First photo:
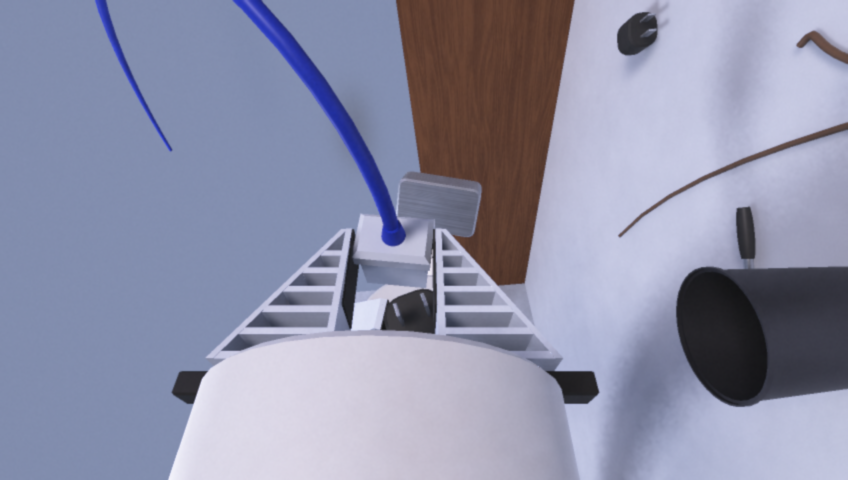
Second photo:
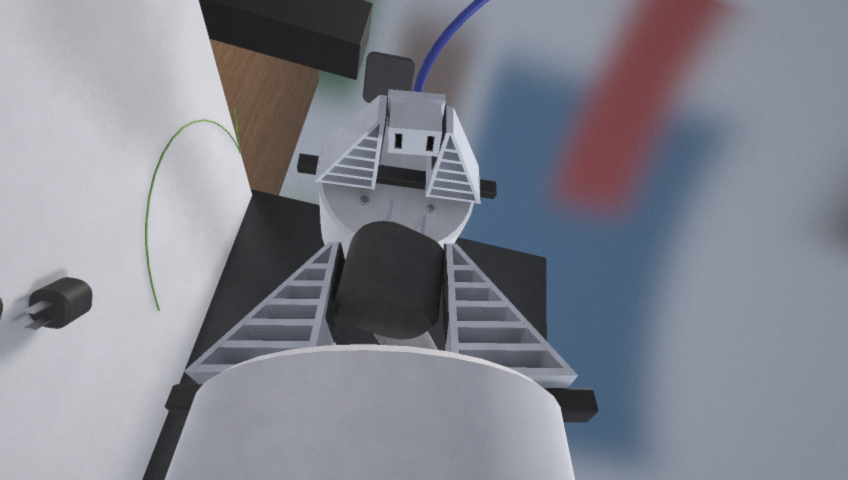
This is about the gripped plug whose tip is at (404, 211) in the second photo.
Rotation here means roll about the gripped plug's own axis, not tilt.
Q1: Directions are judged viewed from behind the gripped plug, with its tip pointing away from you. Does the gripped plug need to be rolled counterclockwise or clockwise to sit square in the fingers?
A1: Counterclockwise
